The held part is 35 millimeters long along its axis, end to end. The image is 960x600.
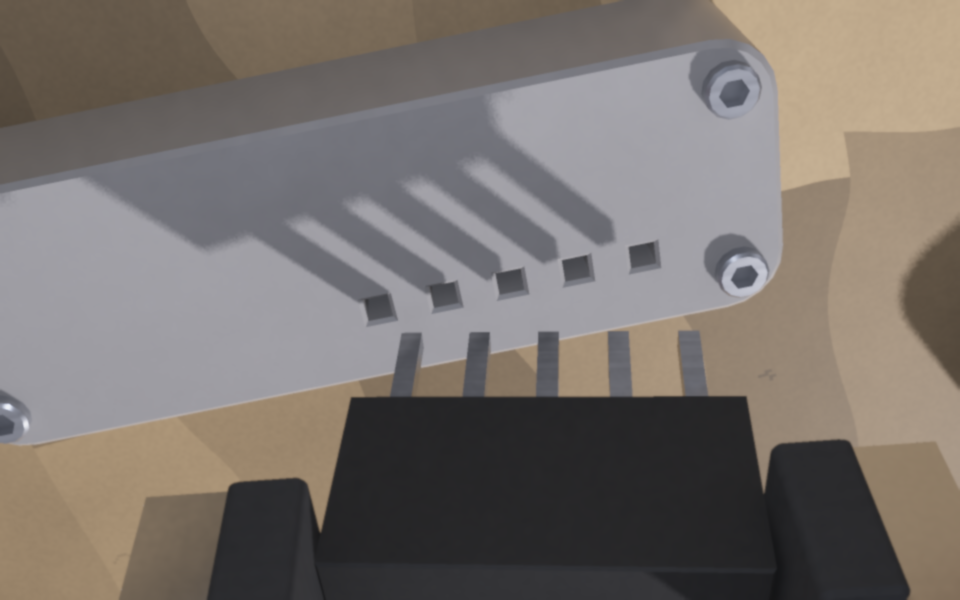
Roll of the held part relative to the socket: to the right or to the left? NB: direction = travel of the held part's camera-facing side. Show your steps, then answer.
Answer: Across its leading end, its midline runs from [402, 340] to [698, 338]
Matched to the socket, that would run from [405, 352] to [698, 326]
So it's rolled about 6° to the right
Answer: Right

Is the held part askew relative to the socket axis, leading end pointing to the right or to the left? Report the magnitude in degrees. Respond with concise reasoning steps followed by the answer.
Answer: Leading end at [548, 339]
30 mm back along its center line: [543, 550]
If it were straight, that would be at [594, 517]
The difference has a component of 58.0 px to the left
At about 10.67 px/mm, that's 58.0 / 10.67 = 5.4 mm
Its rear end leans asin(5.4 / 30) = 10° that way, so its leading end points to the right
Answer: 10 degrees right

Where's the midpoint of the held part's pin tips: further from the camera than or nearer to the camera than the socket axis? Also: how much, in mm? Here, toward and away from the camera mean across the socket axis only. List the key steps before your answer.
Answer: Leading end at [548, 339], socket at [510, 283]
Gap along the axis ≈ 5.6 mm
Pushed straight in, it lands at [542, 314]
Its miss has a component of 36.9 px further from the camera
Scale that way ≈ 7.08 px/mm
Offset = 36.9 / 7.08 = 5.2 mm
Answer: 5.2 mm further

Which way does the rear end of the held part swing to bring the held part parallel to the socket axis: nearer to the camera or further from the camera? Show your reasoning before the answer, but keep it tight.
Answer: If it were straight, the held part would be seen about 35° from end-on
It's seen about 42° from end-on
Its rear end leans 42 - 35 = 7° further from the camera, so its leading end points nearer to the camera
Answer: Nearer
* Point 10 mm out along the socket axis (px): [520, 329]
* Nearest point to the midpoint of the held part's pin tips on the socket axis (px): [515, 308]
